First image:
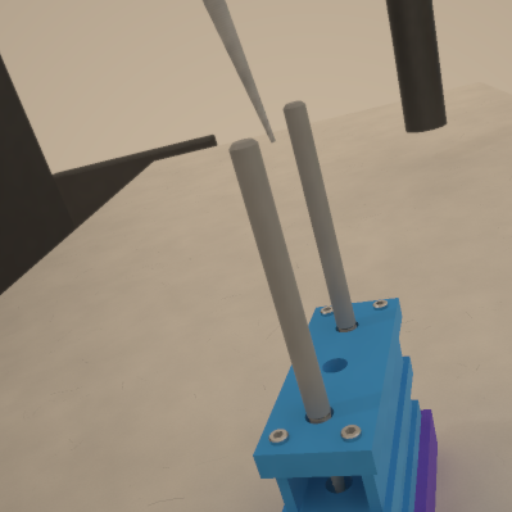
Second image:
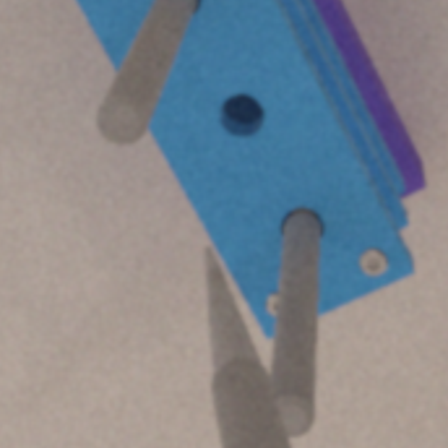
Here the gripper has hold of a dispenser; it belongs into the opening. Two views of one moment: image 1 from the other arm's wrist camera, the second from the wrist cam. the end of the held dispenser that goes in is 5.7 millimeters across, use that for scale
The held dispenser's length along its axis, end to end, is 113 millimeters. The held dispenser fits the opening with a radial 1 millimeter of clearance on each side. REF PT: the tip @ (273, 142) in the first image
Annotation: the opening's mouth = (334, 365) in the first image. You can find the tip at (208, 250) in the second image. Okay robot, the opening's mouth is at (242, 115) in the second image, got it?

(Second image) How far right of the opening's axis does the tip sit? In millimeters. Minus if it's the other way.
-0.8

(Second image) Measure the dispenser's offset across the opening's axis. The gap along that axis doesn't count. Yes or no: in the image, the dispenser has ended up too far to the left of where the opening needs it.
Yes

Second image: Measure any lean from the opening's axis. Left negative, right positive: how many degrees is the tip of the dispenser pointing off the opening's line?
-8.3°

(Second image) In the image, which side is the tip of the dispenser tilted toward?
Left

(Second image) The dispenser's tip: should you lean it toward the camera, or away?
toward

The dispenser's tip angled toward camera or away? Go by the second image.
away

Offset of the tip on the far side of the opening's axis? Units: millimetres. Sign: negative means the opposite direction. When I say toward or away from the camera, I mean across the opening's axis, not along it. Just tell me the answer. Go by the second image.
-1.5

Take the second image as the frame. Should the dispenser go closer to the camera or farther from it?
Farther
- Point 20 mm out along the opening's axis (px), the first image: (319, 304)
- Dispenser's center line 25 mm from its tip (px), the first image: (228, 35)
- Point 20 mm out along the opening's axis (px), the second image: (234, 152)
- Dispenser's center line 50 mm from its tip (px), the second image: (248, 414)
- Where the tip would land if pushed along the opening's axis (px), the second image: (239, 106)
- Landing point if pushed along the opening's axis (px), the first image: (332, 368)

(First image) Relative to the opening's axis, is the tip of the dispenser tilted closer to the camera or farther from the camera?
Closer
